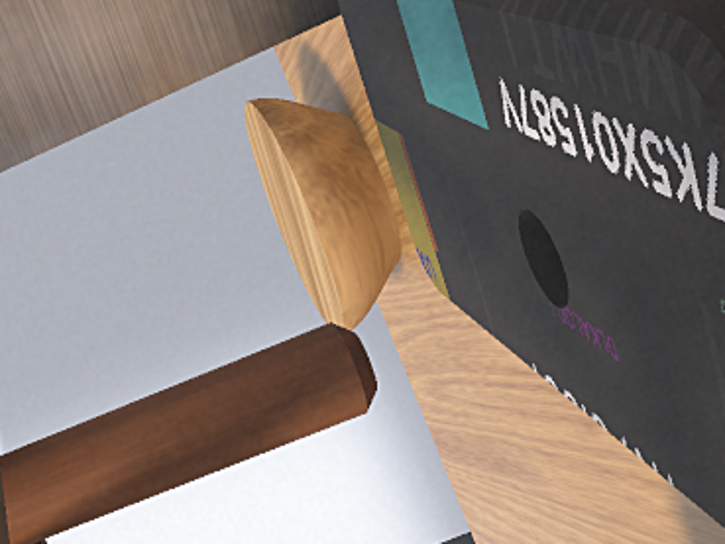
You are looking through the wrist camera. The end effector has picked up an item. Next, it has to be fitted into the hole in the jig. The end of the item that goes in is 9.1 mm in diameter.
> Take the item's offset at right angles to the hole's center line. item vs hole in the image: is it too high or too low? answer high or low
low

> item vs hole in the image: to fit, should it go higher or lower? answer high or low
high

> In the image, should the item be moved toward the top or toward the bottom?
Top

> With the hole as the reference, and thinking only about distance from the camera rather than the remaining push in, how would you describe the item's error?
Further from the camera than the target

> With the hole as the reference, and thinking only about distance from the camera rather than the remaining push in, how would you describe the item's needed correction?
Closer to the camera
